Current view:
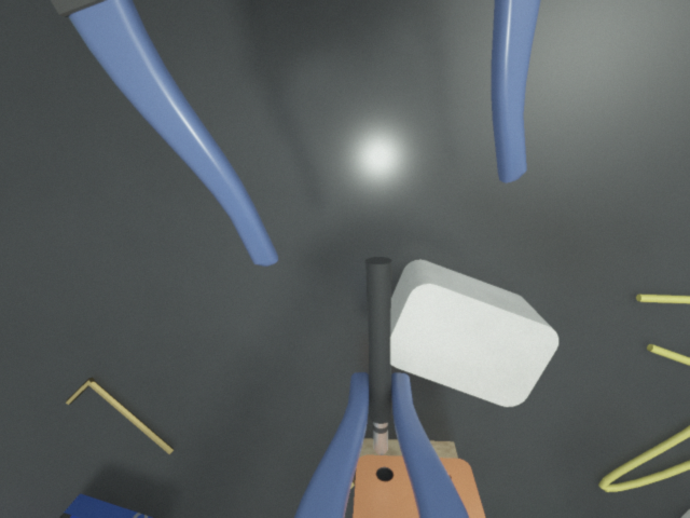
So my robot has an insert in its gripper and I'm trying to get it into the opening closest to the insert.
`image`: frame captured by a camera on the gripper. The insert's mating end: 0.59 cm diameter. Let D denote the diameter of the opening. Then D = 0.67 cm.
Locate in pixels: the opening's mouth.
[384, 474]
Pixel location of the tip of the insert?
[380, 451]
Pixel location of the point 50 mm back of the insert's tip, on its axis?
[379, 339]
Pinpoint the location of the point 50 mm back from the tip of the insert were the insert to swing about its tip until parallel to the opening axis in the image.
[380, 339]
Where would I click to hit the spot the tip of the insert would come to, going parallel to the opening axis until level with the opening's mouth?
[381, 467]
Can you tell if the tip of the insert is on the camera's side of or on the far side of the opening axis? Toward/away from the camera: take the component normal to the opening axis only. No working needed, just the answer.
far side
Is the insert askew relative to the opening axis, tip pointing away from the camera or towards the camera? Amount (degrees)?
0°
